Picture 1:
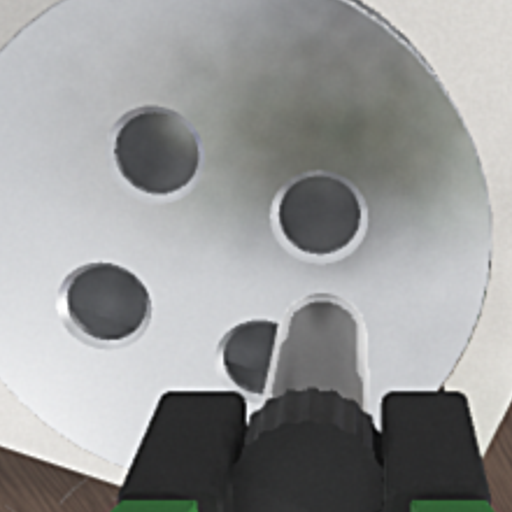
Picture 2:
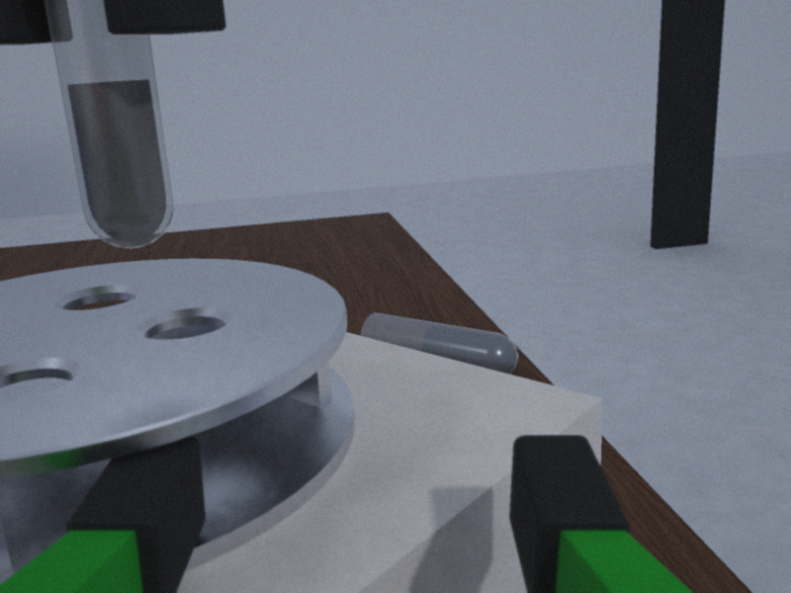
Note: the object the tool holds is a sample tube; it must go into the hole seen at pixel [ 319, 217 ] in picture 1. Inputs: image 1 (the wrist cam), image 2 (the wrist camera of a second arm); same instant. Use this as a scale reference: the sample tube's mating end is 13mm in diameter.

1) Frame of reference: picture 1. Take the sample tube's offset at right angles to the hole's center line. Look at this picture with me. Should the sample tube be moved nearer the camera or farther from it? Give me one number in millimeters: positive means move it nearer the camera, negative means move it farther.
+10.8 mm
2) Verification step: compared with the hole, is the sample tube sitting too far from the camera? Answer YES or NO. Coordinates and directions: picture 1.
YES
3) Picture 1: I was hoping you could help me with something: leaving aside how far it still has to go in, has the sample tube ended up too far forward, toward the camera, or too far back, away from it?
back
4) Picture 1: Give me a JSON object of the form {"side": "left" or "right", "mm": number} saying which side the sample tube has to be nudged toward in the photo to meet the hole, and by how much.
{"side": "left", "mm": 2.5}
